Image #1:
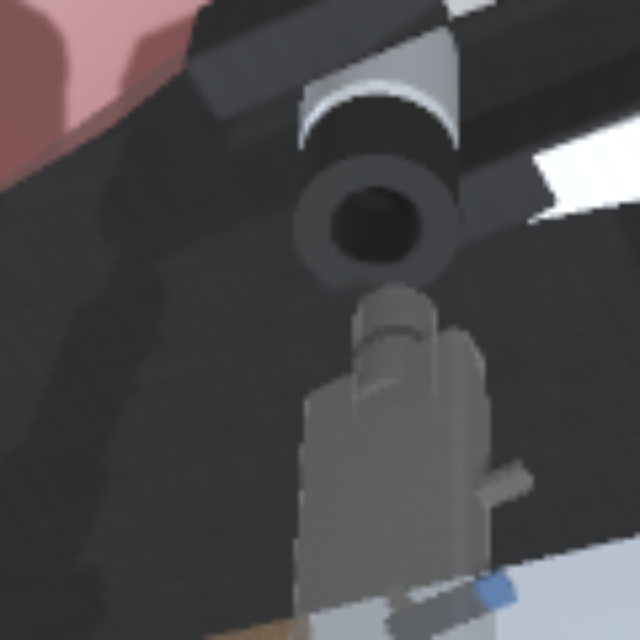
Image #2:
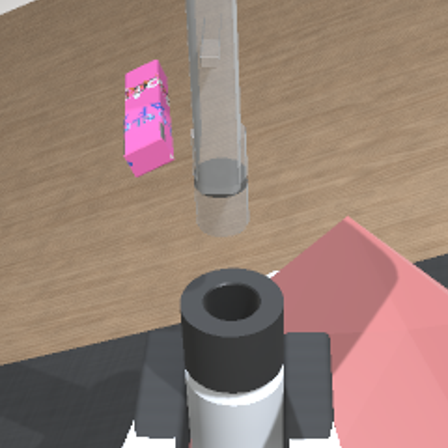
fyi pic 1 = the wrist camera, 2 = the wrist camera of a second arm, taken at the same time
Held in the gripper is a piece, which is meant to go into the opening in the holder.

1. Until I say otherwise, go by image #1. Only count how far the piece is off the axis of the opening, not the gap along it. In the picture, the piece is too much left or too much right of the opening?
Too much right

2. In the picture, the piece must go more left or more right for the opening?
More left

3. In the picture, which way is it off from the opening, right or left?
right
